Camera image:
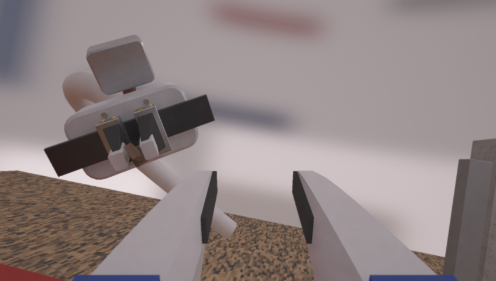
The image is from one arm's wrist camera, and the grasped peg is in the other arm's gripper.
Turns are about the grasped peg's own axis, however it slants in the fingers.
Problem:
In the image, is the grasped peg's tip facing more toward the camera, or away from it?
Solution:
toward

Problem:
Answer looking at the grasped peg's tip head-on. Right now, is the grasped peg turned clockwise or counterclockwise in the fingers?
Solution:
counterclockwise

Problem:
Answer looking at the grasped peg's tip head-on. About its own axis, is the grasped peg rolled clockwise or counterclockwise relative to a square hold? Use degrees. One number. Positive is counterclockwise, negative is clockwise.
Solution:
14
